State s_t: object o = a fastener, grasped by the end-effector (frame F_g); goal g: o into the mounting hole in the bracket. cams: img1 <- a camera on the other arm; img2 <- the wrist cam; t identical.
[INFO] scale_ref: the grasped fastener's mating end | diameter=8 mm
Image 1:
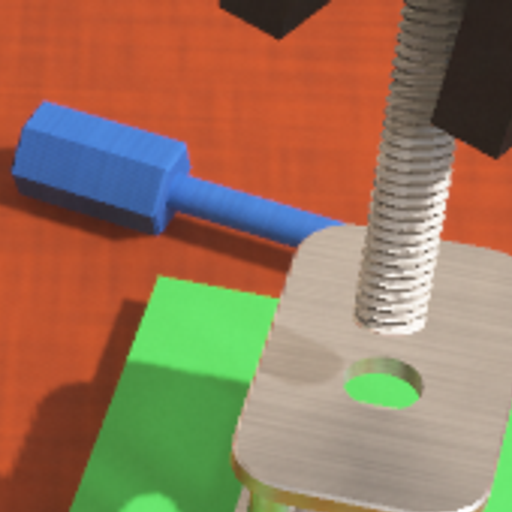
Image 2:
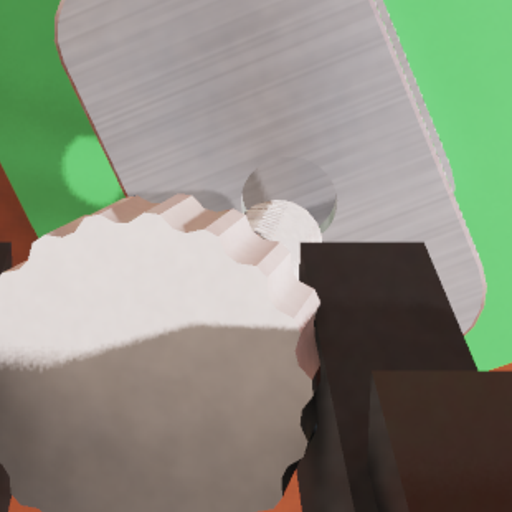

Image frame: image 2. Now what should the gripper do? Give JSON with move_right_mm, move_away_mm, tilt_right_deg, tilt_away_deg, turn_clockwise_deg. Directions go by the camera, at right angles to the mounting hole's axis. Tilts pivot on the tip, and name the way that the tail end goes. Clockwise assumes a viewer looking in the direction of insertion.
{"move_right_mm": 0.8, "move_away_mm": -0.5, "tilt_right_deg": 9, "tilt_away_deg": 13, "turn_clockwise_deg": 0}
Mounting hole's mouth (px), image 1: (383, 383)
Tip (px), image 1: (387, 321)
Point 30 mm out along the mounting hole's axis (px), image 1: (434, 159)
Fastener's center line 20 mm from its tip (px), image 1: (418, 142)
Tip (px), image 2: (278, 243)
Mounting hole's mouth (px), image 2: (288, 201)
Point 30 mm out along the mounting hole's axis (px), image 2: (287, 356)
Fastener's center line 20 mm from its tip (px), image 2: (231, 291)
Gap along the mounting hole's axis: 8.6 mm
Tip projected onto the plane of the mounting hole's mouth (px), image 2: (279, 206)
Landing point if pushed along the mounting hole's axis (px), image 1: (374, 382)
